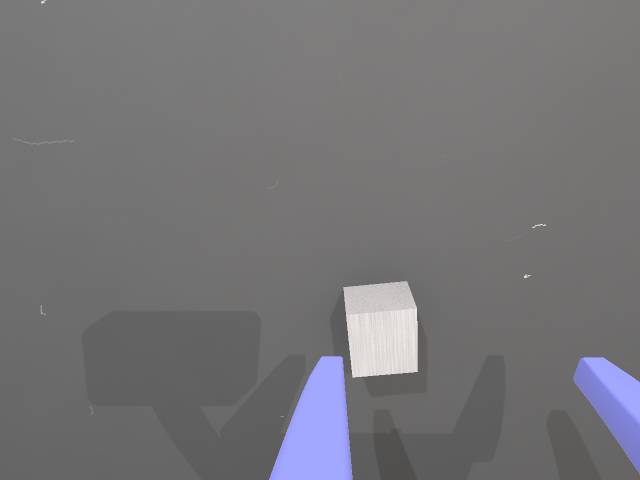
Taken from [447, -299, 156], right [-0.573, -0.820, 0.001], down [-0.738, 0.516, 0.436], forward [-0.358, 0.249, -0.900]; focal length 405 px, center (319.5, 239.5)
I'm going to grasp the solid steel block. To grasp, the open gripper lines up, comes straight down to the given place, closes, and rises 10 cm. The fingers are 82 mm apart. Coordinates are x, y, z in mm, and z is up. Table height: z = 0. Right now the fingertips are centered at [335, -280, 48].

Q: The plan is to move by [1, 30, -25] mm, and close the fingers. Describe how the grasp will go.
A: The fingers miss it, and close on air.
